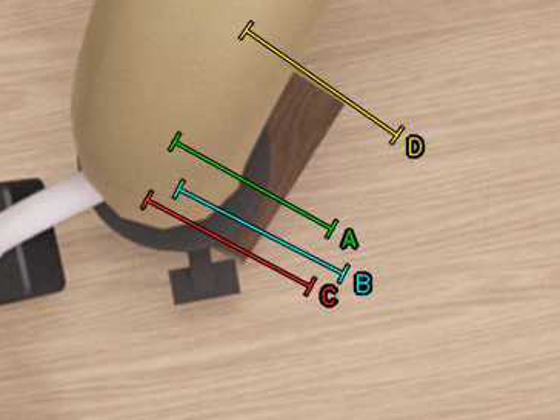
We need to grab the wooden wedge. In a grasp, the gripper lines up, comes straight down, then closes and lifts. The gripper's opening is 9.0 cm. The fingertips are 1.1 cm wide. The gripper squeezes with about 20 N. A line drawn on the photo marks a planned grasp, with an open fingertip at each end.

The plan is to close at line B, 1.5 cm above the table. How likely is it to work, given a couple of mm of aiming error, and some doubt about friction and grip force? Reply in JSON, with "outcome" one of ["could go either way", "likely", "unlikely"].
{"outcome": "likely"}
